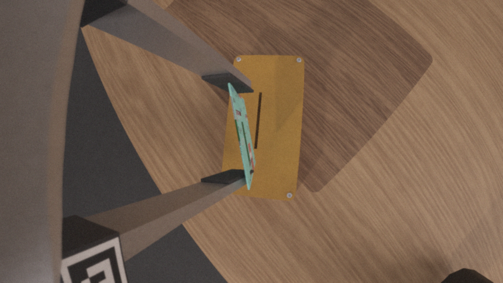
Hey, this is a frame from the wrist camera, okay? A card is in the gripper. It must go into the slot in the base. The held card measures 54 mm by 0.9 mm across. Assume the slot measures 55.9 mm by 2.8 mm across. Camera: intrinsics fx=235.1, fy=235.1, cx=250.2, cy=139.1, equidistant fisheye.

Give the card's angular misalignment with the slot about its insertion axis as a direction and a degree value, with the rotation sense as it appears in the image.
anticlockwise 15 deg
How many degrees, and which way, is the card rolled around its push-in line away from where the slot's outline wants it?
15° counterclockwise.
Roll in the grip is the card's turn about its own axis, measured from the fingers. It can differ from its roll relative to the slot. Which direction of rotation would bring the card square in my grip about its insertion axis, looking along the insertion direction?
Clockwise
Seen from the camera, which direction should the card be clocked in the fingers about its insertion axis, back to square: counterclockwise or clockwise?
clockwise
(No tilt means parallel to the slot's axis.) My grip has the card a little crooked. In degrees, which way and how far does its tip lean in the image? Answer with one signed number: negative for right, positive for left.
9°
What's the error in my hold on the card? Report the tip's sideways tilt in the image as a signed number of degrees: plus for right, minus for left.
-9°
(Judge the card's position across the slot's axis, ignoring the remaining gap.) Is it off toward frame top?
No
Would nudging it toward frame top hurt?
No
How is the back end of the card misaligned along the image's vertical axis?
Tilted down
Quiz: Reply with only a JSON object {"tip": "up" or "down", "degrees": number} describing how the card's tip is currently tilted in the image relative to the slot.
{"tip": "up", "degrees": 10}
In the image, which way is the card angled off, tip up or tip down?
Tip up
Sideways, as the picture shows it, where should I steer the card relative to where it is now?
Further right
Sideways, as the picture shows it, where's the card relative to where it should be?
Too far left
